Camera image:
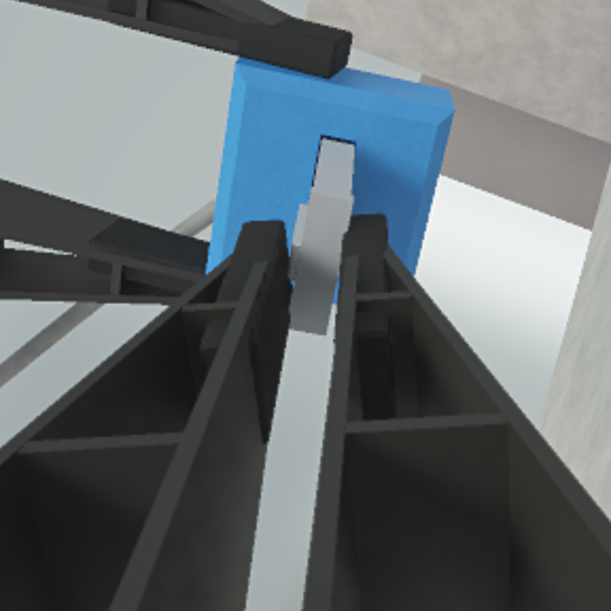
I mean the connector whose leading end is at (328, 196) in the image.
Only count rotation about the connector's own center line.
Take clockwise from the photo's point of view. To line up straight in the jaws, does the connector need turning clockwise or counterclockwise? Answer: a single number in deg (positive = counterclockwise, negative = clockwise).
15

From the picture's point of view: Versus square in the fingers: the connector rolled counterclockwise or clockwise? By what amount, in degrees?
15 degrees clockwise
